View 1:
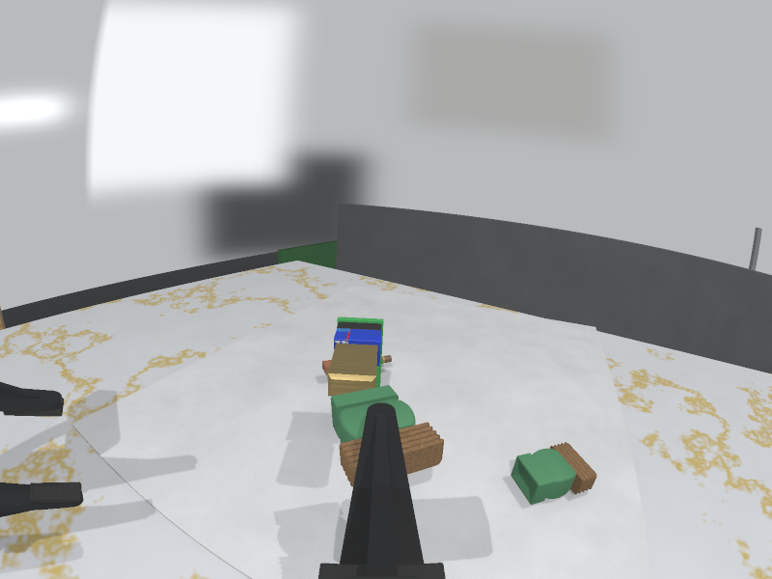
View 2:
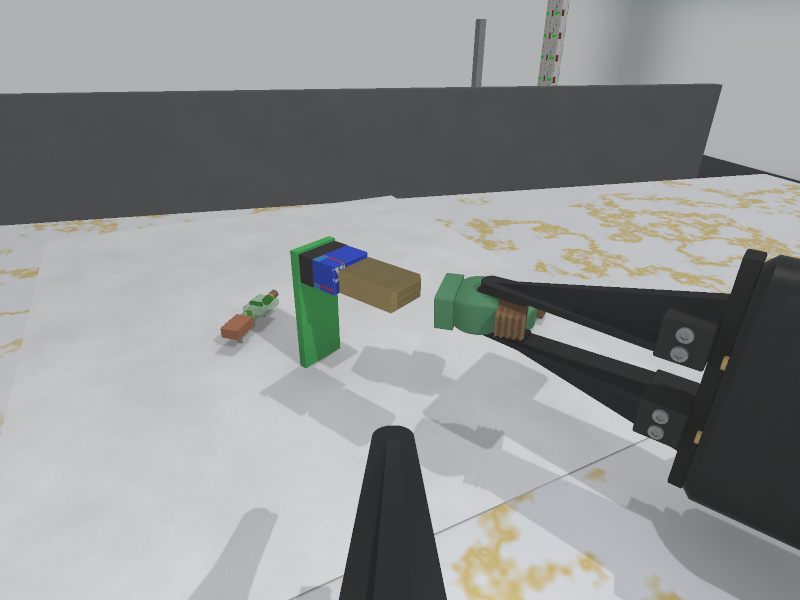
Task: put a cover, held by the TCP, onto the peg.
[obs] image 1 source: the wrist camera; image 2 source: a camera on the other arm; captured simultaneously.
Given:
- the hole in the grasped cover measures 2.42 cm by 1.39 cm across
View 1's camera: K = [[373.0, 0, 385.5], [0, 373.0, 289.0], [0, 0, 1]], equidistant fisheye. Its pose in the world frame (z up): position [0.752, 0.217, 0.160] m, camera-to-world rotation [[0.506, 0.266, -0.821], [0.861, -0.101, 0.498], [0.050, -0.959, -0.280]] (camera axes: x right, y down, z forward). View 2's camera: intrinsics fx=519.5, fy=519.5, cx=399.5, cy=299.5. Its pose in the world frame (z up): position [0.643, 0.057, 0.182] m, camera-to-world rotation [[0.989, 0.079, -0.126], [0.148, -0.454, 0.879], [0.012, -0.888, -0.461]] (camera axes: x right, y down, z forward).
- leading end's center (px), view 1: (361, 406)
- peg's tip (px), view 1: (351, 388)
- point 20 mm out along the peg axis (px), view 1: (347, 412)
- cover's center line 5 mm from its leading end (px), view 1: (365, 412)
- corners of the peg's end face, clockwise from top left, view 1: (331, 379), (372, 381), (371, 397), (331, 395)
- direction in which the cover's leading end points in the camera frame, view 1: [-0.38, -0.26, 0.89]
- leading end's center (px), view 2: (440, 299)
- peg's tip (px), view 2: (409, 294)
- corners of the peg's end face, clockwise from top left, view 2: (397, 293), (421, 280), (420, 296), (396, 309)
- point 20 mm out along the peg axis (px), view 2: (442, 307)
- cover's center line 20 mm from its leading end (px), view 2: (481, 304)
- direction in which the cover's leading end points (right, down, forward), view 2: [-0.96, -0.13, 0.26]
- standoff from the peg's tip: 14.9 mm
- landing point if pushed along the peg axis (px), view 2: (415, 290)
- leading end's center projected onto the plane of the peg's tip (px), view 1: (363, 388)

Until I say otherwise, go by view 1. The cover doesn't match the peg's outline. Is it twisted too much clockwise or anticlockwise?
anticlockwise

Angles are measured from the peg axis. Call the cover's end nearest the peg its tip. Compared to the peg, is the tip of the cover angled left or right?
Left.

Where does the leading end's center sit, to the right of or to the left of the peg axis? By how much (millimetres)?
5.5 mm right

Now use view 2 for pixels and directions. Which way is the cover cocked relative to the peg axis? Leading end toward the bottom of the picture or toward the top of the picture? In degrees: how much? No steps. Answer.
12.4 deg down

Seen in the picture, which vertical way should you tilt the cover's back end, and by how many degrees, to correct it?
Down, 12.4°
